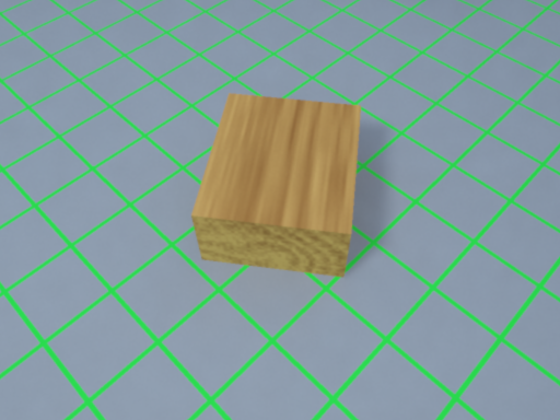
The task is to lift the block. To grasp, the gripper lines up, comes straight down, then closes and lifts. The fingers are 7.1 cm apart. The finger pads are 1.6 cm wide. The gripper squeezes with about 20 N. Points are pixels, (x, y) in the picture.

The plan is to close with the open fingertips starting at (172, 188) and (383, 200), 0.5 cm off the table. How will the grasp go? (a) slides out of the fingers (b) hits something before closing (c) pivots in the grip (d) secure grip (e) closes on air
d
